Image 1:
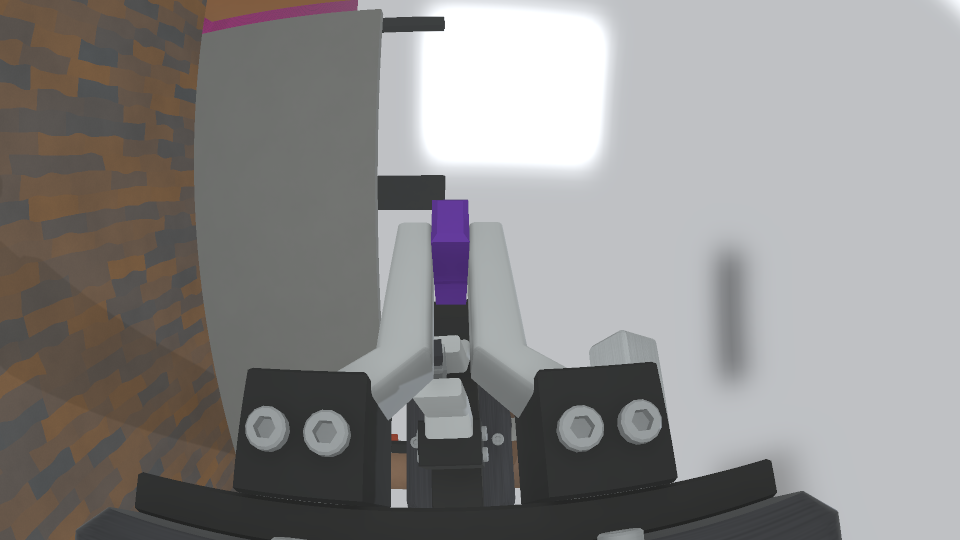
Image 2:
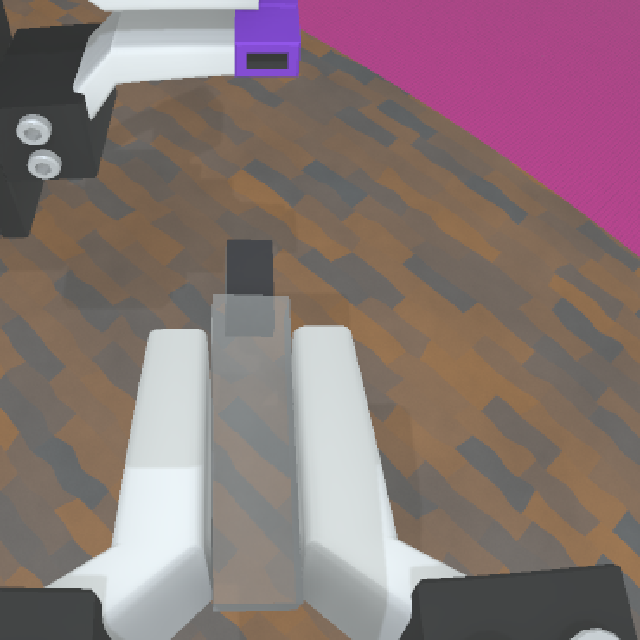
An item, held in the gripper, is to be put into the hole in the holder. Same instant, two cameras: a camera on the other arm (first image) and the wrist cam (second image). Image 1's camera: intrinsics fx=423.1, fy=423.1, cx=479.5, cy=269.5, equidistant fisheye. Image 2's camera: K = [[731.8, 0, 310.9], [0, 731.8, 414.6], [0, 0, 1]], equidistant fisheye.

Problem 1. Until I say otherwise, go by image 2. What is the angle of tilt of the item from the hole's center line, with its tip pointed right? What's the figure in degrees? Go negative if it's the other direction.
0.1
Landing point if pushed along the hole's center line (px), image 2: (248, 82)
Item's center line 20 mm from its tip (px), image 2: (251, 405)

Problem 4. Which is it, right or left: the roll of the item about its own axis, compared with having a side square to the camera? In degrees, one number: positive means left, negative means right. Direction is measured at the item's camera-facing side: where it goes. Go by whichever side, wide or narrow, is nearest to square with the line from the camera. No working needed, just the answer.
-5.0
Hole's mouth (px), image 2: (267, 60)

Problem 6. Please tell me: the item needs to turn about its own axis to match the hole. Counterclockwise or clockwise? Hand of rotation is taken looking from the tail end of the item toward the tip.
Counterclockwise

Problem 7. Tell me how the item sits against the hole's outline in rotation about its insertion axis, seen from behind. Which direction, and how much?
Clockwise, 5.0 degrees
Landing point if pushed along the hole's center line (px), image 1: (432, 297)
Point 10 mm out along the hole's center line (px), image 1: (451, 307)
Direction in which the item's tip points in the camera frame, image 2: [-0.05, -0.92, 0.39]

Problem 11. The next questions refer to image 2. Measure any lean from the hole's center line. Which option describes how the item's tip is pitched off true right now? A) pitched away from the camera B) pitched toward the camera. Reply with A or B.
B

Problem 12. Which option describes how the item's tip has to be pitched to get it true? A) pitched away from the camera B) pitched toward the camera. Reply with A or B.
A
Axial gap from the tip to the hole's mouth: 30.2 mm
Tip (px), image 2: (248, 246)
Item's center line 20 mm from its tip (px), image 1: (437, 369)
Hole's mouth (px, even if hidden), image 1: (450, 286)

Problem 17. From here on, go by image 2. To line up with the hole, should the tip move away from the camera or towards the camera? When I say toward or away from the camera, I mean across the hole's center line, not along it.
Towards

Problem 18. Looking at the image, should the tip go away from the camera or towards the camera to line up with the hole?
Towards
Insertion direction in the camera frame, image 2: [-0.05, -0.90, 0.43]
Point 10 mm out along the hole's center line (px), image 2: (268, 106)
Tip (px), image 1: (437, 347)

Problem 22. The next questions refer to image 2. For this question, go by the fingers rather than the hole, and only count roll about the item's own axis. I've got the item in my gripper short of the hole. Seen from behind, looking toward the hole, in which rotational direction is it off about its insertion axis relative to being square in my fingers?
Clockwise
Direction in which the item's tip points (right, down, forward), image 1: [0.10, -0.52, -0.85]
